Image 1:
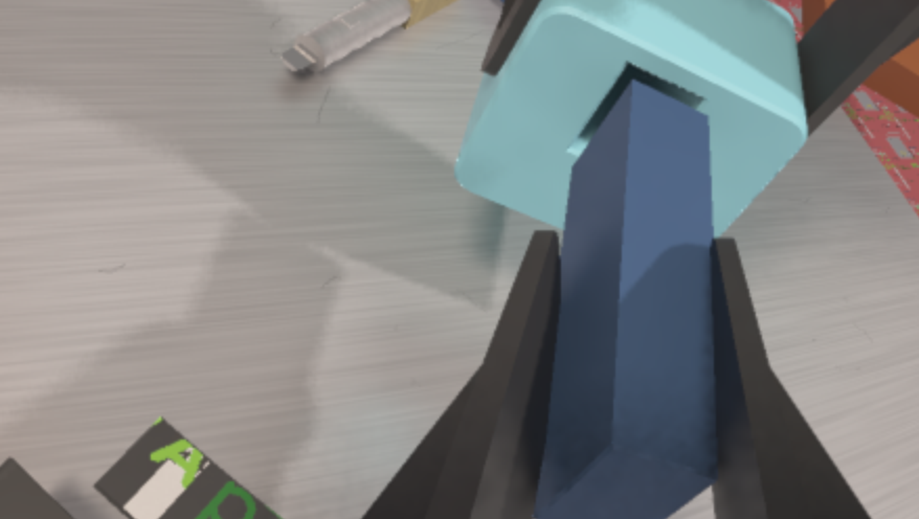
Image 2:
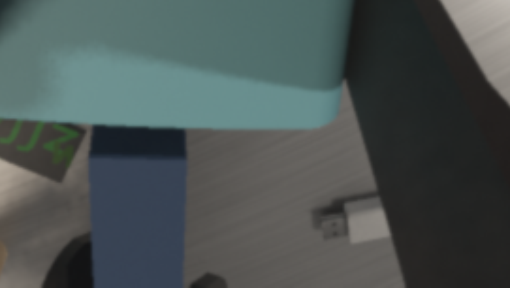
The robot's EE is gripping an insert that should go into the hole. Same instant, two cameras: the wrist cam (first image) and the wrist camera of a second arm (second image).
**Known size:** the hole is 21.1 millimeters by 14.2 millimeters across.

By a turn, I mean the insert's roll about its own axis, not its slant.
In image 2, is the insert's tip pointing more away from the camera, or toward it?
Toward

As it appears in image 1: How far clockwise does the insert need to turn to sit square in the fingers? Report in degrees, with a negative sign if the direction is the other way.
-28
